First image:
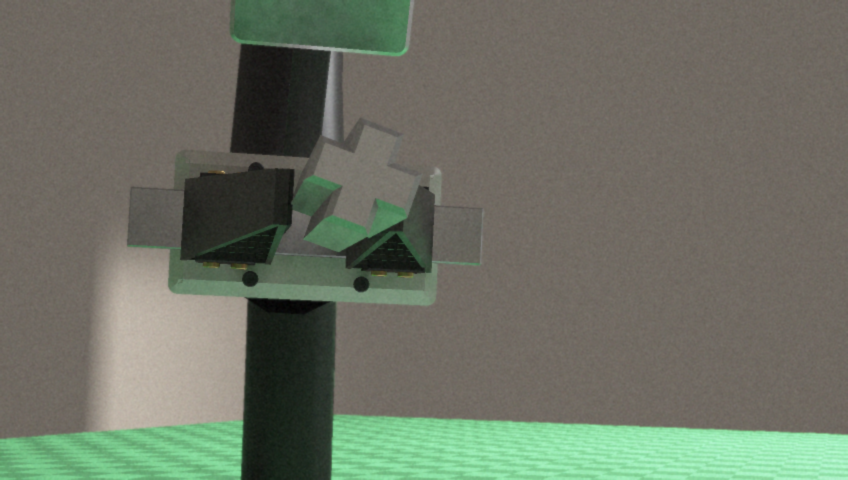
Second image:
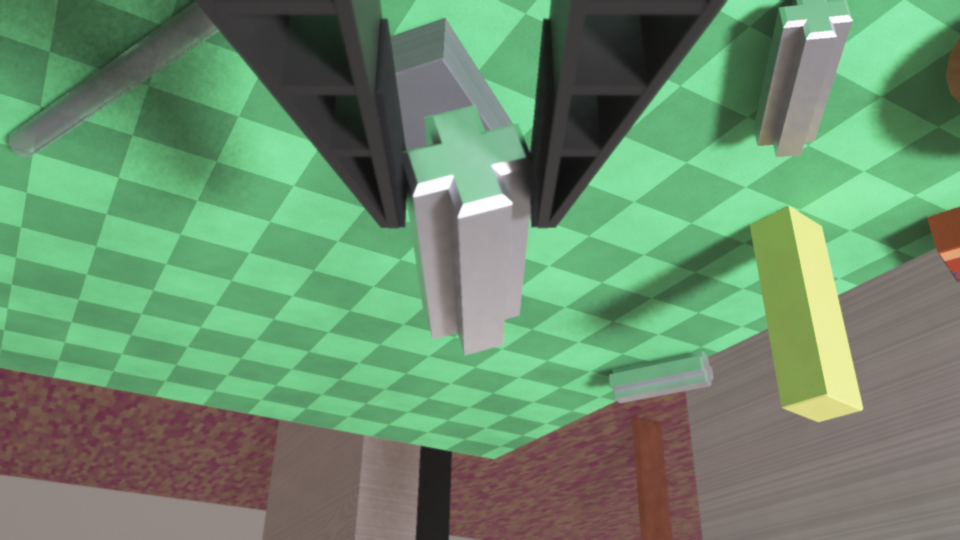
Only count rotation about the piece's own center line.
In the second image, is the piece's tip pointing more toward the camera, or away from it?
away
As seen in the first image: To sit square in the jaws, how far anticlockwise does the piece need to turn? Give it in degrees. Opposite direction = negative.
17
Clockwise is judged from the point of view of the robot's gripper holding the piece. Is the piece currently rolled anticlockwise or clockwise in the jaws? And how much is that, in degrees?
anticlockwise, 17 degrees
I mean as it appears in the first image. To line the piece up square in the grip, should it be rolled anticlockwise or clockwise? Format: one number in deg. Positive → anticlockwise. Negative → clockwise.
17
